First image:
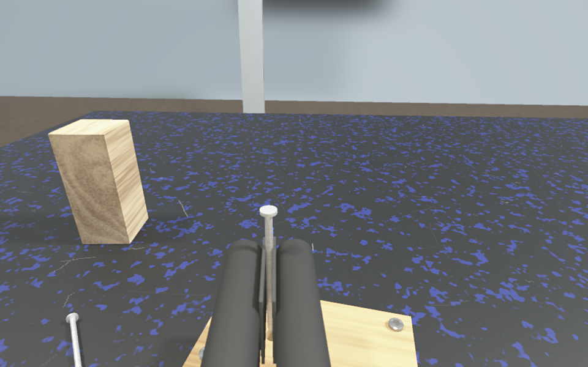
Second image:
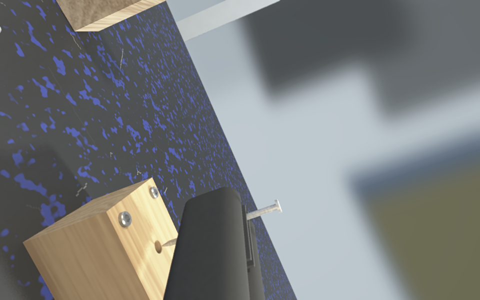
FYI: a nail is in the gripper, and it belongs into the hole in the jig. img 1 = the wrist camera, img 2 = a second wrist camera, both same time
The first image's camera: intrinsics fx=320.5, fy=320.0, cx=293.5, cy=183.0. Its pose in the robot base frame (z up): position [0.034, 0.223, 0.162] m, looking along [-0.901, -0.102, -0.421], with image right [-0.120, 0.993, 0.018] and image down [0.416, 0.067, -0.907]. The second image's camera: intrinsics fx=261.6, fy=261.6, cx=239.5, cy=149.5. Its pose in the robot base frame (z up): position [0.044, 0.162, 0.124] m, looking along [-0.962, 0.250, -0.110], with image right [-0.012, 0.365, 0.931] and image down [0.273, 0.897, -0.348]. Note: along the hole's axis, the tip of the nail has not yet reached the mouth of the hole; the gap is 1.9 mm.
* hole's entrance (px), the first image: (272, 334)
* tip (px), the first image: (270, 333)
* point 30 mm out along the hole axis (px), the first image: (271, 261)
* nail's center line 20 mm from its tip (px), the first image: (269, 285)
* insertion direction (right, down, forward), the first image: [-0.02, 0.91, 0.42]
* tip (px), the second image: (161, 246)
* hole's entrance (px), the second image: (158, 246)
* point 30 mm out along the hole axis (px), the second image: (232, 221)
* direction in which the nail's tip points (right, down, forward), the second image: [-0.93, 0.35, 0.11]
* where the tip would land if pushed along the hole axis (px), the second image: (156, 247)
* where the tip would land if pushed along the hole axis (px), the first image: (270, 337)
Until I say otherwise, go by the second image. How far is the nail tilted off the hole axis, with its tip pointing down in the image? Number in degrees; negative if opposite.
0.0
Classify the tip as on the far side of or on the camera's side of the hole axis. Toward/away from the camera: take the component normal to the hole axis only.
camera's side
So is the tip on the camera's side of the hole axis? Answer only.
yes
